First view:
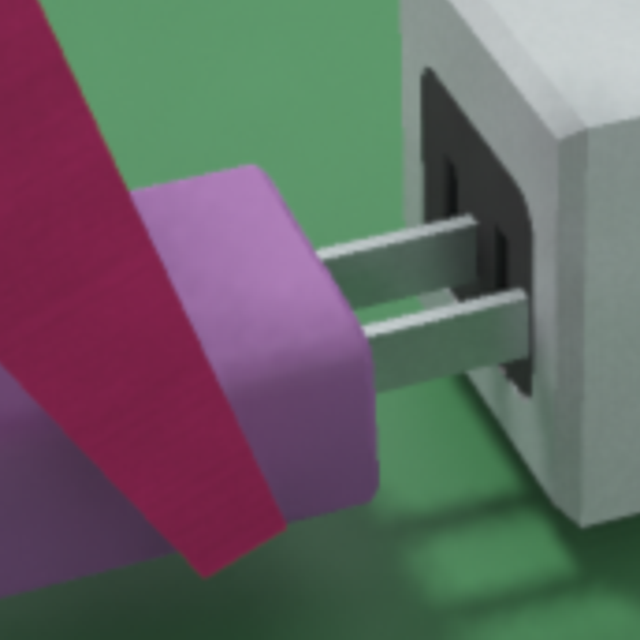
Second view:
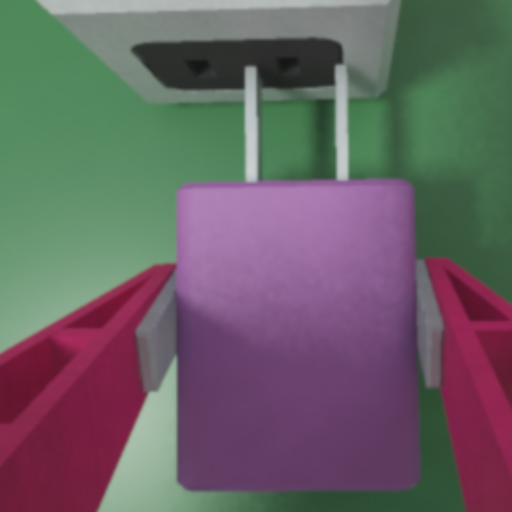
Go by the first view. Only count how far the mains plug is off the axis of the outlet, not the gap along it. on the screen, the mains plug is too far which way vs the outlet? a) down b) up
a
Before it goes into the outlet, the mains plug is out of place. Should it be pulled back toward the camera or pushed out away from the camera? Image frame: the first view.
Pushed out
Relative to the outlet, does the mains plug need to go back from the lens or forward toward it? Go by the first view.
Back from the lens, 5.5 mm.
